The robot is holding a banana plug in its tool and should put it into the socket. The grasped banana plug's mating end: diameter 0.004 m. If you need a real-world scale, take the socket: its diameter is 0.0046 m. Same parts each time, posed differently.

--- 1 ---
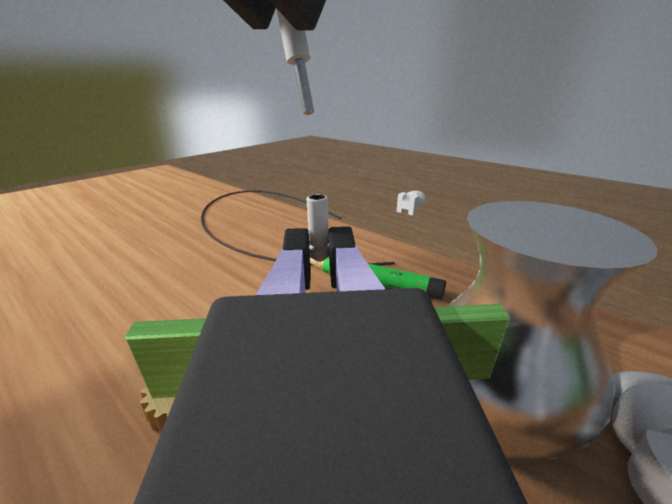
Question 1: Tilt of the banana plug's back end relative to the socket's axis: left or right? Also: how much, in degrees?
9 deg left
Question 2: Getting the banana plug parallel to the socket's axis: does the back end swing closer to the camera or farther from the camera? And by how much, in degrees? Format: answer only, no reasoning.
19 deg closer
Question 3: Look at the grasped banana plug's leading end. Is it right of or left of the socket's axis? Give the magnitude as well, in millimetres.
1.6 mm left
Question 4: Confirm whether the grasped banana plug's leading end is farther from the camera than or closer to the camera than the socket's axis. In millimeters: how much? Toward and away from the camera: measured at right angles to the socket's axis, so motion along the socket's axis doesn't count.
6.4 mm farther
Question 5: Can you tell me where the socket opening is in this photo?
(317,197)
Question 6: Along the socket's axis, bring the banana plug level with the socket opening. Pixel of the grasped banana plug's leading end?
(312,191)

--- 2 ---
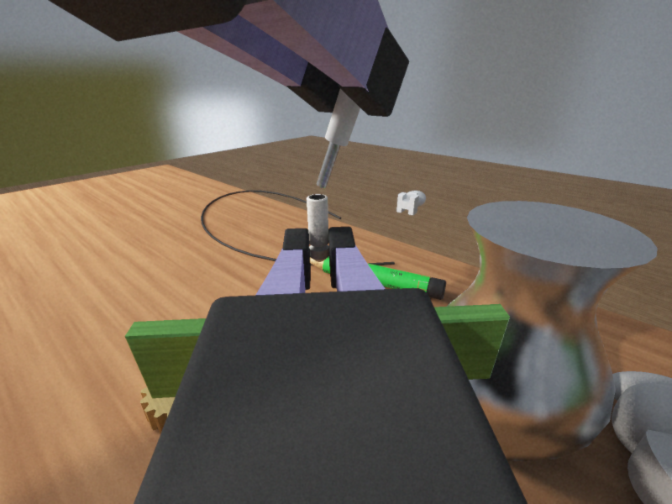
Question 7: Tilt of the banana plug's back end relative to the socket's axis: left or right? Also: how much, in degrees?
19 deg right
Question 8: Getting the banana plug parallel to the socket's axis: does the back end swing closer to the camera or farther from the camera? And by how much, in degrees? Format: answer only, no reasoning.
8 deg farther
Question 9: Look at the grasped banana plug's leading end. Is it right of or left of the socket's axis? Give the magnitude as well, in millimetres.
1.6 mm right
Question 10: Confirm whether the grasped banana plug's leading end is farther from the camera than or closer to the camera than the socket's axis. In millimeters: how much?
2.1 mm farther
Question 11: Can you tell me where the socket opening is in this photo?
(317,197)
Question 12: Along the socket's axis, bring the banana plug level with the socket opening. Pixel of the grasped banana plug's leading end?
(321,195)

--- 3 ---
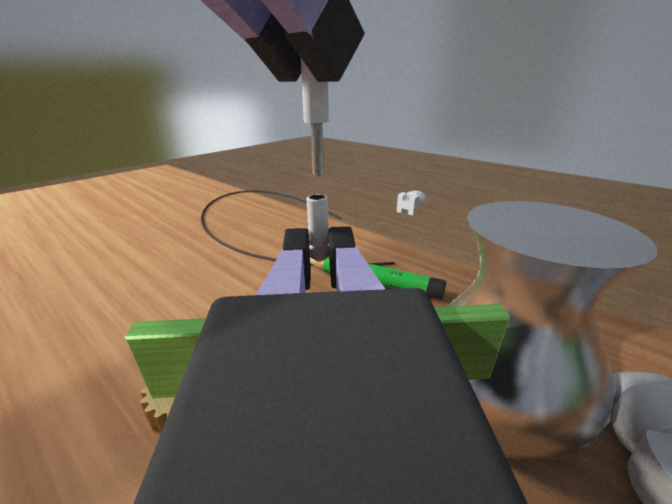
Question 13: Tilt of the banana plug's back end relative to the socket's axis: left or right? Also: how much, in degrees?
0 deg
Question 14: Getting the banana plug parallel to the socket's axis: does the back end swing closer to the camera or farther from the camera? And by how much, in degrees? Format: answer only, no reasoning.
1 deg farther
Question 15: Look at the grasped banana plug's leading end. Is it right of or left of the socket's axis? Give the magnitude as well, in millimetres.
0.8 mm right
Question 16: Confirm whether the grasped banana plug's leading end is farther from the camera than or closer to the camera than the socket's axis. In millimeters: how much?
3.1 mm closer
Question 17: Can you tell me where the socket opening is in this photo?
(317,197)
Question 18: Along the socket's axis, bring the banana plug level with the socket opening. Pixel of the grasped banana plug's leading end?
(319,199)

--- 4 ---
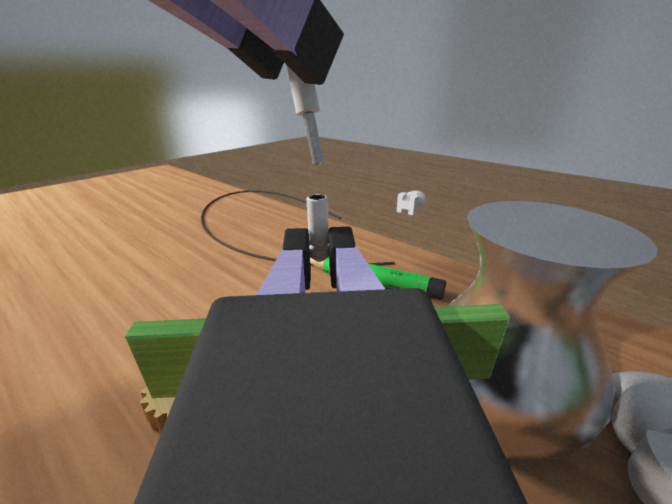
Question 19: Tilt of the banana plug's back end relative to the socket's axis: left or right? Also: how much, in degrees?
9 deg left
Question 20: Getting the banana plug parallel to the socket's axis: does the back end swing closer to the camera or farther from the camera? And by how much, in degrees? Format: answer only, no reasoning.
17 deg closer
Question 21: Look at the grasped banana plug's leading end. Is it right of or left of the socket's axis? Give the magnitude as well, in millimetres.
1.0 mm right
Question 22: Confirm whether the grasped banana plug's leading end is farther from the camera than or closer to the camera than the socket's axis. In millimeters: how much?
0.5 mm closer
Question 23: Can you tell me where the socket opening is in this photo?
(317,197)
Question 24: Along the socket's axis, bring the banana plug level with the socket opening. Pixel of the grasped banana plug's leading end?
(319,197)
